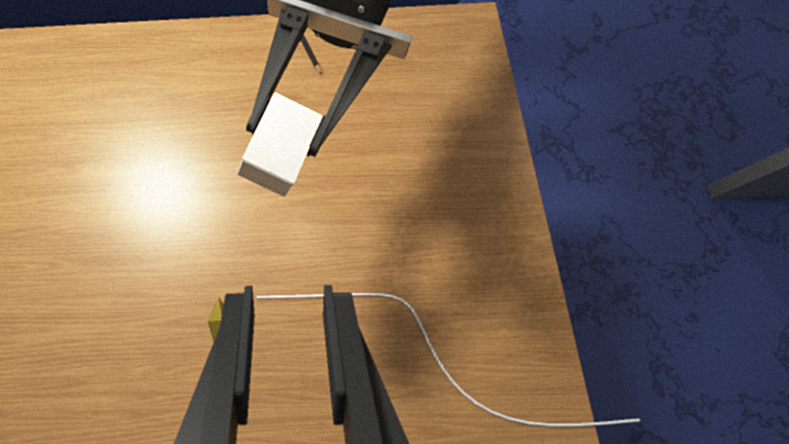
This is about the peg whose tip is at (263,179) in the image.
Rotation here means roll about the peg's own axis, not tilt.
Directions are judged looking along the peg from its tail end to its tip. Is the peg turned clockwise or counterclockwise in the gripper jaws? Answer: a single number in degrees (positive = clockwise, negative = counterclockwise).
-14
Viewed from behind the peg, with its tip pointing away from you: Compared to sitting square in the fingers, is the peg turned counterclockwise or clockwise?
Counterclockwise
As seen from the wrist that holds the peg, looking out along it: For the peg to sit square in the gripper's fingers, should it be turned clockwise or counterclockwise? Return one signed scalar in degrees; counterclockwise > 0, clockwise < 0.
-14
